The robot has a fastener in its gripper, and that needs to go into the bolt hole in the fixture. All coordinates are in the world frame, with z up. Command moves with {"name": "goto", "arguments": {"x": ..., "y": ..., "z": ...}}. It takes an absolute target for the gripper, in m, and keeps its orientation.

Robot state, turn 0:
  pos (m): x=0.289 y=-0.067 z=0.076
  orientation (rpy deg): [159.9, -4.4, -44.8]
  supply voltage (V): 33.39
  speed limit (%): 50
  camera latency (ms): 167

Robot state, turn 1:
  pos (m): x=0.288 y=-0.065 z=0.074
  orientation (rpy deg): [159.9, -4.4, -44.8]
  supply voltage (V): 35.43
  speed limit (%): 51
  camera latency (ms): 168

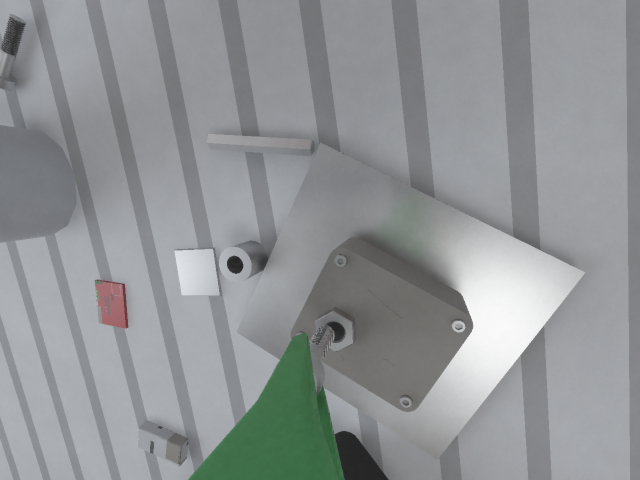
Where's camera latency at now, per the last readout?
168 ms

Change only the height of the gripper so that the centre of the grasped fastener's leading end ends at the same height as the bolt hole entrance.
{"name": "goto", "arguments": {"x": 0.288, "y": -0.065, "z": 0.072}}

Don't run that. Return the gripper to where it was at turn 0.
{"name": "goto", "arguments": {"x": 0.289, "y": -0.067, "z": 0.076}}
